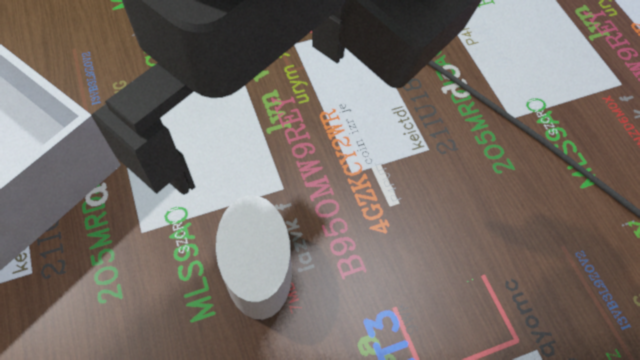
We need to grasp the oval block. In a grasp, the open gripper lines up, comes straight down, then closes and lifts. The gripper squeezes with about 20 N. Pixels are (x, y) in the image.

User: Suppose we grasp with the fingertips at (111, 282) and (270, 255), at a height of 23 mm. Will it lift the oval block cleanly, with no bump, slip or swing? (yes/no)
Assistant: no
